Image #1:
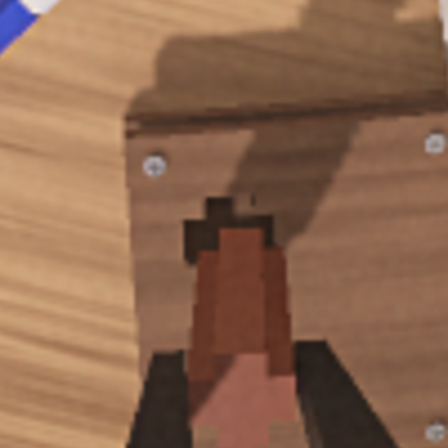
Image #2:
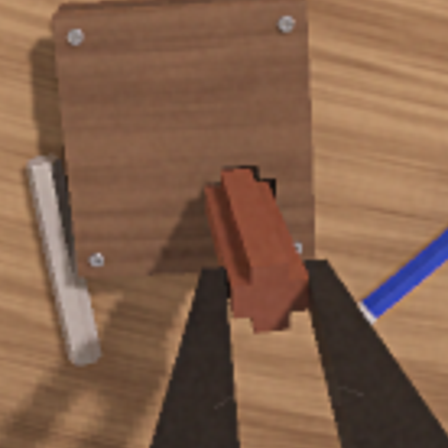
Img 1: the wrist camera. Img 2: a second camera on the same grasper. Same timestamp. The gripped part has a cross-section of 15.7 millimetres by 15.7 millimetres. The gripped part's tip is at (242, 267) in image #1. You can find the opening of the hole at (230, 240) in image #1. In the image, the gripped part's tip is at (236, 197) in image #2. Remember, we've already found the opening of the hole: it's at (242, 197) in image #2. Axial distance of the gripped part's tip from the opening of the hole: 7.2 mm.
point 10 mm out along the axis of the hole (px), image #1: (234, 259)
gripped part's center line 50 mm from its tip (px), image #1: (241, 388)
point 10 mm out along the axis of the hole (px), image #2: (244, 212)
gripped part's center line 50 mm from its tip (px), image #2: (268, 289)
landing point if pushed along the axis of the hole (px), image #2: (235, 187)
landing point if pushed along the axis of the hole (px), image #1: (239, 254)
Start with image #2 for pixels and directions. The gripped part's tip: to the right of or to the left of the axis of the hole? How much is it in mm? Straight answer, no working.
left, 1 mm
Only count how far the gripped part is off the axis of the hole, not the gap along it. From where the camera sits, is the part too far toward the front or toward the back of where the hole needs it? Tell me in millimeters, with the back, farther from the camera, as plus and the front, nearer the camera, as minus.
-3 mm
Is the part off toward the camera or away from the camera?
toward the camera
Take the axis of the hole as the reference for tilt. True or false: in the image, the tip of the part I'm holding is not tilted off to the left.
False
